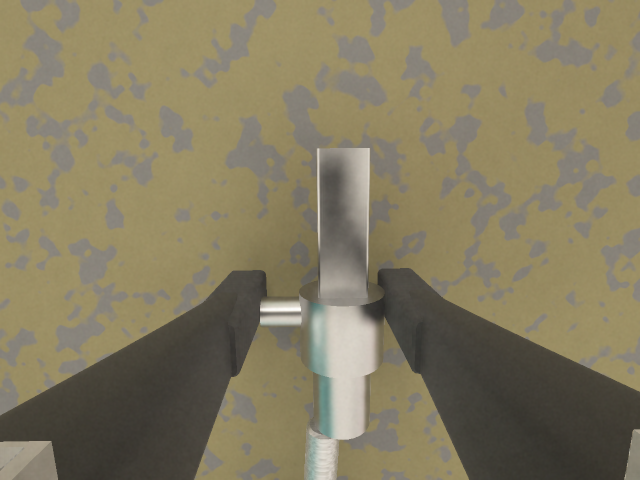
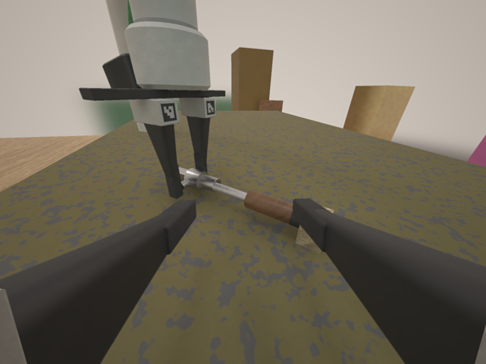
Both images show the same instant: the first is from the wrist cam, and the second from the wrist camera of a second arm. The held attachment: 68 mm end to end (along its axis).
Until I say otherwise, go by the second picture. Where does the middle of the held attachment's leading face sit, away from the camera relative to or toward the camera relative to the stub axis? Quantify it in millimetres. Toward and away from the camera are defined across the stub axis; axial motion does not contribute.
away, 4.6 mm
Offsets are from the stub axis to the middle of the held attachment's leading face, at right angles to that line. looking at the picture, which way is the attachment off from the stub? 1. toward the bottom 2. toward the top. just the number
2
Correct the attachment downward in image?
Yes
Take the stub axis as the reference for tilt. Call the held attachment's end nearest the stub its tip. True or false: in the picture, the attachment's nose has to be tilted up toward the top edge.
False
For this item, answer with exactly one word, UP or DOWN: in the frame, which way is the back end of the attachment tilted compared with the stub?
DOWN
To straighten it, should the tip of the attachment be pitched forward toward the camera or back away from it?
The tip should be pitched forward toward the camera.
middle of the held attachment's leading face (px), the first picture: x=341, y=419
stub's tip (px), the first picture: x=323, y=424
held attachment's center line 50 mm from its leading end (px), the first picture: x=341, y=230
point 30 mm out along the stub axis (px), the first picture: x=329, y=314
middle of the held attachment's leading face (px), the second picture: x=217, y=185
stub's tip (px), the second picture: x=214, y=186
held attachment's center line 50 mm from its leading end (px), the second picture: x=181, y=174
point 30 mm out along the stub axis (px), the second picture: x=192, y=178
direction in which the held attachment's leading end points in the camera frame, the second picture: [0.88, 0.25, -0.40]
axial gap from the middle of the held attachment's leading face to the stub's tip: 0.6 mm
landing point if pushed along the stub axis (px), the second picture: x=217, y=185
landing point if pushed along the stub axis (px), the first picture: x=341, y=421
